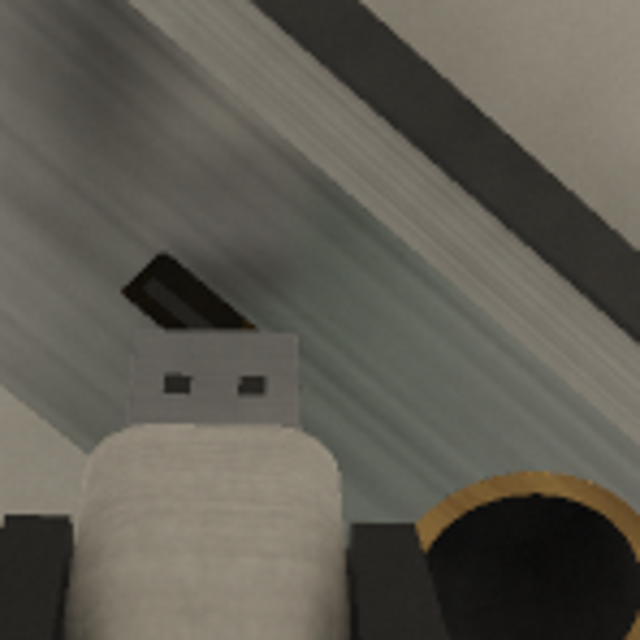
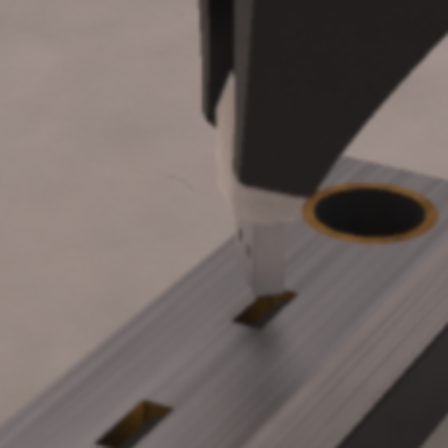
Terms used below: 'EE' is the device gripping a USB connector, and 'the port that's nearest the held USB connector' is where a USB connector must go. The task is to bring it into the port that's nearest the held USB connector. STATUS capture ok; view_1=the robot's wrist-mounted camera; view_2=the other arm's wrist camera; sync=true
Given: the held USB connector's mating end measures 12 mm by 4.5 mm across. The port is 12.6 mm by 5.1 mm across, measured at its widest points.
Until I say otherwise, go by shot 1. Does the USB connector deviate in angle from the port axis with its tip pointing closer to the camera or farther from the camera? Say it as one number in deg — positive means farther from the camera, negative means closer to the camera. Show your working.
If it were straight, the USB connector would be seen about 39° from end-on
It's seen about 40° from end-on
Its rear end leans 40 - 39 = 1° farther from the camera, so its tip points closer to the camera
So: -1
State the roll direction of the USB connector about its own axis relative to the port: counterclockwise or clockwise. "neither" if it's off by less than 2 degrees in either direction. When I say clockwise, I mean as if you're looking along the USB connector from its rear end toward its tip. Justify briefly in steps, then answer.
Across its tip, its midline runs from (135, 353) to (295, 356)
Matched to the port, that would run from (156, 306) to (273, 402)
So it's rolled about 42° counterclockwise
So: Counterclockwise
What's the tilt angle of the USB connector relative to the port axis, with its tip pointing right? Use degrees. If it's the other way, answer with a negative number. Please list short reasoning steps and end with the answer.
Tip at (215, 354)
20 mm back along its center line: (208, 593)
If it were straight, that would be at (206, 591)
The difference has a component of 1.9 px right
At about 16.49 px/mm, that's 1.9 / 16.49 = 0.1 mm
Its rear end leans asin(0.1 / 20) = 0° that way
So: 0
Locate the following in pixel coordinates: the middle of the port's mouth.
(200, 320)
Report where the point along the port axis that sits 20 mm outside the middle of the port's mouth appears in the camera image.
(188, 537)
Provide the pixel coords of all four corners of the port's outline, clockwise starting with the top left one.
(118, 292), (163, 249), (280, 347), (236, 389)
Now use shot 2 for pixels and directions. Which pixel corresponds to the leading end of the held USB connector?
(259, 276)
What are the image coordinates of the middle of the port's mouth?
(265, 307)
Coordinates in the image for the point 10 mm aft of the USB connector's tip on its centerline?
(259, 213)
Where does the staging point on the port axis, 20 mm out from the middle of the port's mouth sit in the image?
(264, 179)
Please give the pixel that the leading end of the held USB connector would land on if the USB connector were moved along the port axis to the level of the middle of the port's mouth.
(260, 303)
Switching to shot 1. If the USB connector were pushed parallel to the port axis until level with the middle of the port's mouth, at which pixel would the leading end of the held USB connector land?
(217, 314)
